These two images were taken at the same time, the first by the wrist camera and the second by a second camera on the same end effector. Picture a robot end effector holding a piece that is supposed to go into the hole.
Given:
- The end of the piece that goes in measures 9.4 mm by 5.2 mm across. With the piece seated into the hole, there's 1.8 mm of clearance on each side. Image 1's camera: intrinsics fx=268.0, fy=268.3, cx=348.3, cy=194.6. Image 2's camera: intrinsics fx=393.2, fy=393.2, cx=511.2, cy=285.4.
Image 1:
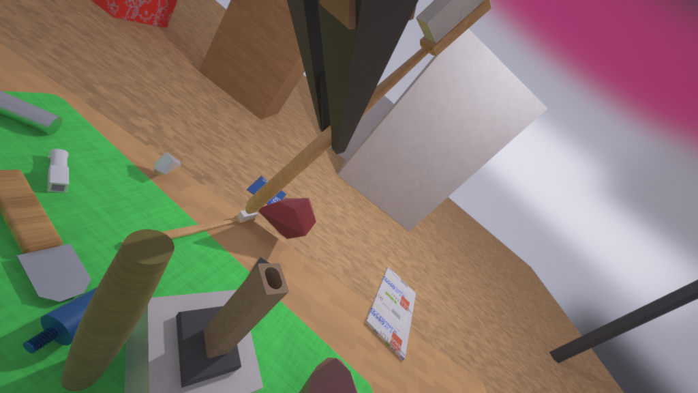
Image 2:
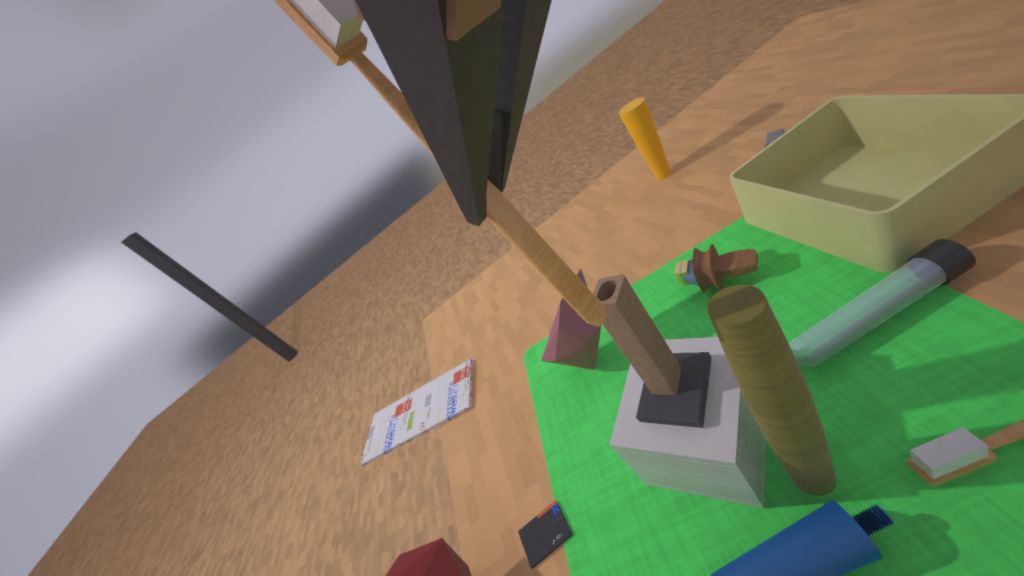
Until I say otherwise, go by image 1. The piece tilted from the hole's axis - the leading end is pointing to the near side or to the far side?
near side

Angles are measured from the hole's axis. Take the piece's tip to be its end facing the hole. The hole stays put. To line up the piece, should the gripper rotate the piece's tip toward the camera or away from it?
Rotate the tip 6° away from the camera.

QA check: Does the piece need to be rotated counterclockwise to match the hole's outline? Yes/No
Yes

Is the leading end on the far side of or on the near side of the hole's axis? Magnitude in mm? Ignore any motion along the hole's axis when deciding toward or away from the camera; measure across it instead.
12.8 mm to the far side

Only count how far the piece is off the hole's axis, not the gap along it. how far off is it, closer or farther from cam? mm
farther, 12.8 mm

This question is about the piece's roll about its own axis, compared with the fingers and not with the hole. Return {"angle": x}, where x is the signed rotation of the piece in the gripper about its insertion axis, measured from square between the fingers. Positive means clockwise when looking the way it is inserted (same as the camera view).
{"angle": 12}

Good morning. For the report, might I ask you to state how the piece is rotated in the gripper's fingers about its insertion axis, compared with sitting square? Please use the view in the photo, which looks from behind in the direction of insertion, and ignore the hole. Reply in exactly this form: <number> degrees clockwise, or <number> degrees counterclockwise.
12 degrees clockwise

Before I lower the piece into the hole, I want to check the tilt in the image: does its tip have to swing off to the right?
Yes

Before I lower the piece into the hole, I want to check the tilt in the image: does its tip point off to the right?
No
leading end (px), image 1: (247, 209)
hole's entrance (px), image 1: (273, 277)
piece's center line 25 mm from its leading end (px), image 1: (280, 180)
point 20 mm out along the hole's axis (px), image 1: (294, 255)
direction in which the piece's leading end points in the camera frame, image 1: [-0.75, 0.60, 0.28]
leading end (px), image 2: (601, 320)
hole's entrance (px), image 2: (606, 290)
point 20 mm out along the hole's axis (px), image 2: (585, 258)
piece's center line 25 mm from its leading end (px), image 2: (556, 272)
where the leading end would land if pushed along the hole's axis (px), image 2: (619, 345)
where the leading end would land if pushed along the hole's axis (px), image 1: (234, 228)

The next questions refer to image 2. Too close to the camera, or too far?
Too close.

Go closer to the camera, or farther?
Farther.
